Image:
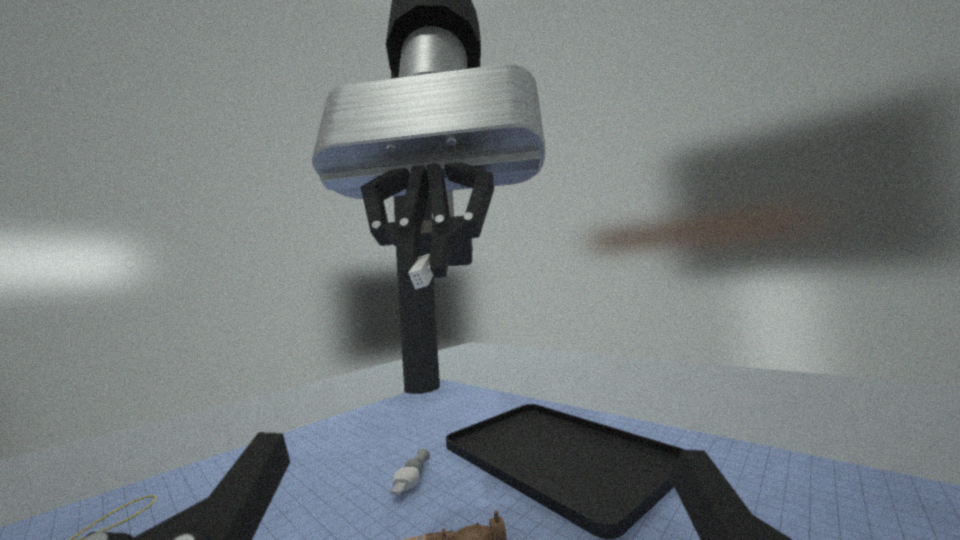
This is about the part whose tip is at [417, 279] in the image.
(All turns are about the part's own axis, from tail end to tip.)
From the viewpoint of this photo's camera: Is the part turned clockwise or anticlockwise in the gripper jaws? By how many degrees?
Anticlockwise, 12°
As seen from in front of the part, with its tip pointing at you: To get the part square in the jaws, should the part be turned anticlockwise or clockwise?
Clockwise
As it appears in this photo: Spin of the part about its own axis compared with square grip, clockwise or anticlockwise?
Anticlockwise
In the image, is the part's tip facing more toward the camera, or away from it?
Toward
